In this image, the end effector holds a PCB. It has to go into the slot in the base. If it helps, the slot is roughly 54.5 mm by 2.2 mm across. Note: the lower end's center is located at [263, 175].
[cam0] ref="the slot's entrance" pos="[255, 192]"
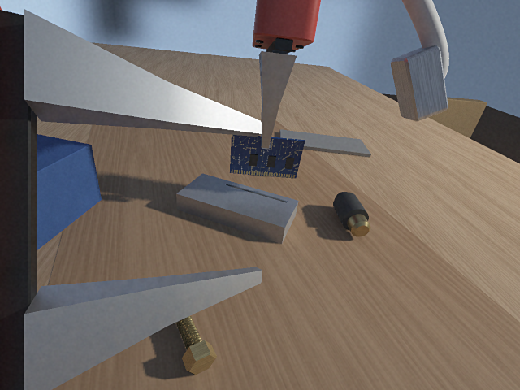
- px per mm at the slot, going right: 1.2

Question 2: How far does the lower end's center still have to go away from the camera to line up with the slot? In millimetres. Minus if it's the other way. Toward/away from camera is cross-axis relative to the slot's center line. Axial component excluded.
-1.1
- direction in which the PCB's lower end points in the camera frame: [-0.09, 0.73, 0.68]
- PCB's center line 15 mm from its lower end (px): [265, 160]
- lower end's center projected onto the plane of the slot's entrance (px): [260, 192]

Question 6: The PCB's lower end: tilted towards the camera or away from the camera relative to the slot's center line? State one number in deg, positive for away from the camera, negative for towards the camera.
12

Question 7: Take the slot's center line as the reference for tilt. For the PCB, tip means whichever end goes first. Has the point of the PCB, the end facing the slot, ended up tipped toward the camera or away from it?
Away from it
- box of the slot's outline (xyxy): [225, 183, 286, 202]

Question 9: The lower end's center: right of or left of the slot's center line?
right

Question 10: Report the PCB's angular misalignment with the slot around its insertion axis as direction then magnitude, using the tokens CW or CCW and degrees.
CCW 21

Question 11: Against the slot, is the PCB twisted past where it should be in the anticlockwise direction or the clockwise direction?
anticlockwise
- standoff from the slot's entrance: 16.4 mm
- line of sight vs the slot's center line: 59°
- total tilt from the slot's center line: 12°
